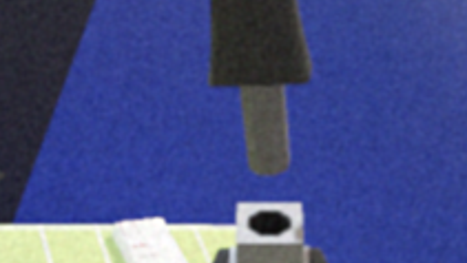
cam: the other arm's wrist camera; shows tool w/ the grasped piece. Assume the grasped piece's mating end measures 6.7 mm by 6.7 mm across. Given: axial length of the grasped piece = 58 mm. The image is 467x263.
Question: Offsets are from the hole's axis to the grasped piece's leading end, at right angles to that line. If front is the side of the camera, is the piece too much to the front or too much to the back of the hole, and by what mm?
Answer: Too much to the back, 1.7 mm.
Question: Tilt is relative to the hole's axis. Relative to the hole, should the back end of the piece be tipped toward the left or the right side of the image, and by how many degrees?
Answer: Toward the right side, 4.7 degrees
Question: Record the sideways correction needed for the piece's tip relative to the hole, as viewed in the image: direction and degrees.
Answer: Left, 4.7°
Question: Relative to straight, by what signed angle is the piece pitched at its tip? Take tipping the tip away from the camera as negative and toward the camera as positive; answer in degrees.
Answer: +2.1°
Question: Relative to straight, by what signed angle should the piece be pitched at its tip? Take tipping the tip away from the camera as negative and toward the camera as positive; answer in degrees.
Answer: -2.1°
